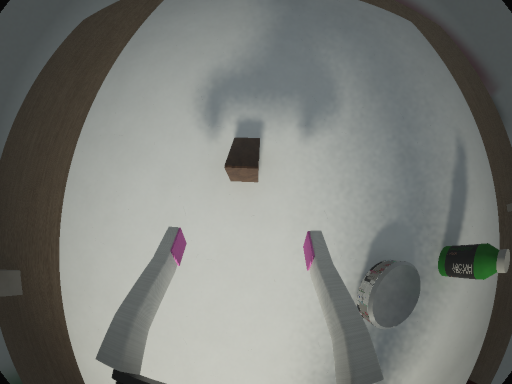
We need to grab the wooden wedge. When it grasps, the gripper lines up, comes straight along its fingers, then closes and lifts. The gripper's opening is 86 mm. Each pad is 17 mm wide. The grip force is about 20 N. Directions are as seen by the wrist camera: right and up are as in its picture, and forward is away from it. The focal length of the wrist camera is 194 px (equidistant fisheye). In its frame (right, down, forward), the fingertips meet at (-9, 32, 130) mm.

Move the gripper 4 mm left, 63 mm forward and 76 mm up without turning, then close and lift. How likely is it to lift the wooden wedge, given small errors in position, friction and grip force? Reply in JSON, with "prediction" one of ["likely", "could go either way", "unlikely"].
{"prediction": "could go either way"}

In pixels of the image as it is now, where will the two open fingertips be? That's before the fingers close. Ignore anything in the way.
(202, 149) and (285, 149)

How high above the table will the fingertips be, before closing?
37 mm
